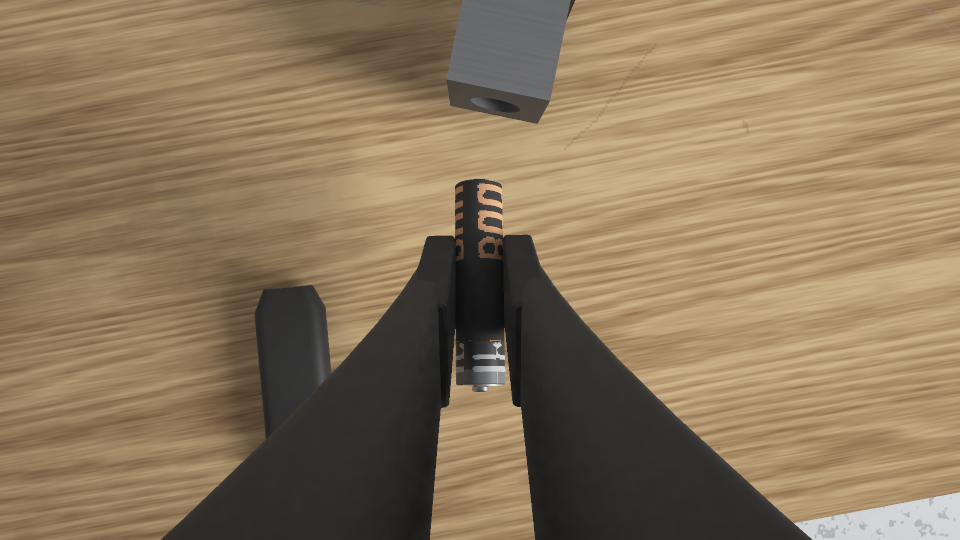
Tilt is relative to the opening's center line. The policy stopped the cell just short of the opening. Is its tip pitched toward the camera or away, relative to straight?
Its tip is pitched away from the camera.
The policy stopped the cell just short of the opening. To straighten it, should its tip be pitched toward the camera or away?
Its tip should be pitched toward the camera.
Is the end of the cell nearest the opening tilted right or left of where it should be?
left
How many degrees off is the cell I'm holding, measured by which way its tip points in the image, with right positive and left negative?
-12°
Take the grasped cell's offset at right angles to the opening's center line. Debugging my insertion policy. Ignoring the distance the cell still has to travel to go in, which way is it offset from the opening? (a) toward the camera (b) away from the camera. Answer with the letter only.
a
